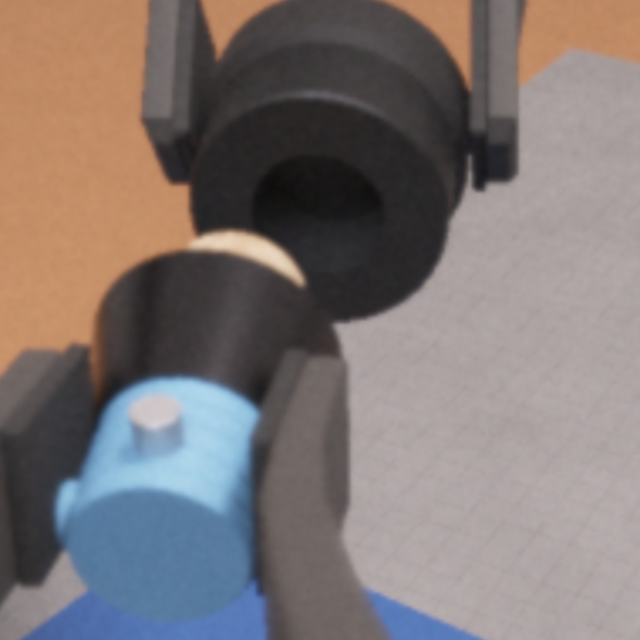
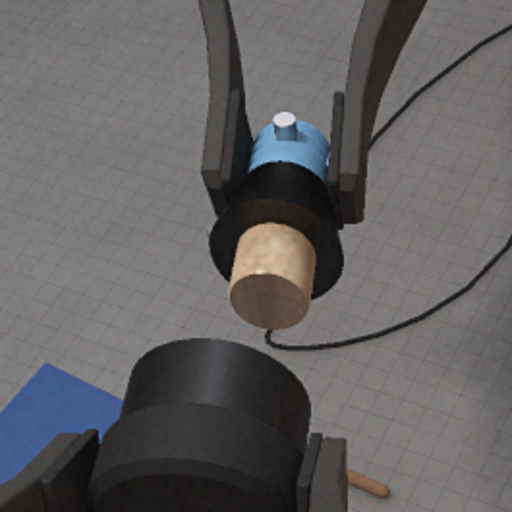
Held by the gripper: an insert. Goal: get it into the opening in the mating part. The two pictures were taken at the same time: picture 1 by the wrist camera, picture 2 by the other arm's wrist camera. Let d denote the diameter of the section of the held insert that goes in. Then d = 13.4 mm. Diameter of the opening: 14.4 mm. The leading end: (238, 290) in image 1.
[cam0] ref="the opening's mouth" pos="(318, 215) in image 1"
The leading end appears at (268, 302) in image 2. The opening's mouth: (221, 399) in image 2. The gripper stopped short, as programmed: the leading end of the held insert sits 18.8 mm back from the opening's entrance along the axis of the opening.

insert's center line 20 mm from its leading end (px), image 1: (201, 414)
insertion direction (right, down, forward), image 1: [0.02, -0.64, 0.76]
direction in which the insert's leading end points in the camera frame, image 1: [0.02, -0.64, 0.76]
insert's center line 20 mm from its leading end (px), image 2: (282, 220)
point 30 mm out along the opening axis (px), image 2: (247, 264)
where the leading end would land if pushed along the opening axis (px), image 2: (253, 390)
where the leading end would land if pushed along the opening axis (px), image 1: (266, 194)
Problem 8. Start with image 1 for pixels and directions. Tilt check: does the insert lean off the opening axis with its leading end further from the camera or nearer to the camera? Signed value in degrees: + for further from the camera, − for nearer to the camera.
0
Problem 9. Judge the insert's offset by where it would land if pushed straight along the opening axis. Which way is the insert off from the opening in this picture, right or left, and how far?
Left, 5.8 mm
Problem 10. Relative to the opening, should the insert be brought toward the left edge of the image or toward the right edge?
It should be brought toward the right edge.
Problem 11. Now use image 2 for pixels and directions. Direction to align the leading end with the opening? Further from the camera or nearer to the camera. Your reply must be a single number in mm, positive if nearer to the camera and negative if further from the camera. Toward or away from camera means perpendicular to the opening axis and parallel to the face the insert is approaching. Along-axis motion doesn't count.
-3.7
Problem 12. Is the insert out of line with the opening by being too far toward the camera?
Yes
